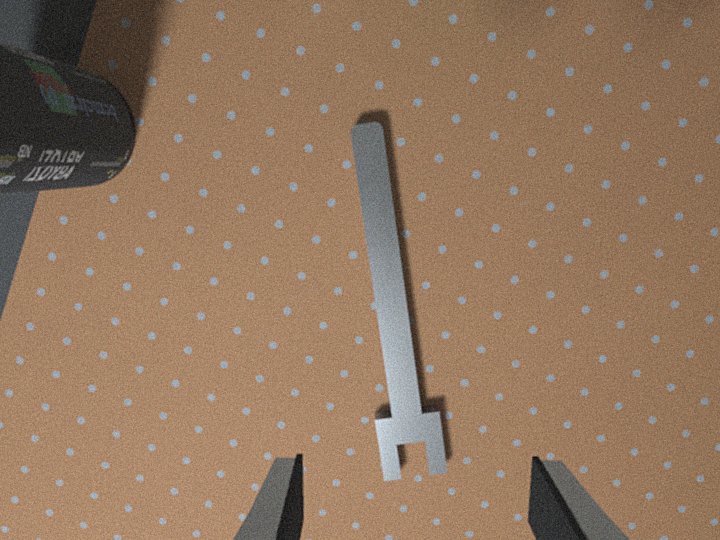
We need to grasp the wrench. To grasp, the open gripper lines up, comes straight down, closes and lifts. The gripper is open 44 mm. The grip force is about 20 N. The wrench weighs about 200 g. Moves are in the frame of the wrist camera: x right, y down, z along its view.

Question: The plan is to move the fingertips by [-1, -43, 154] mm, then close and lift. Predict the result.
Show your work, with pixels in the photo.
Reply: Open fingertips: [334, 268] and [427, 269]
Their height above the table: 5 mm
Way in: clear.
The fingers overlap it by 4 mm from their tips.
Width at the pads: 16 mm
Once gripped, the pads press on it head-on.
Weight: about 200 g
Center of mass: [394, 325], 28 mm horizontally from the middle of where it's gripped
The pads can hold that.
Answer: It's held firmly, and lifts cleanly.
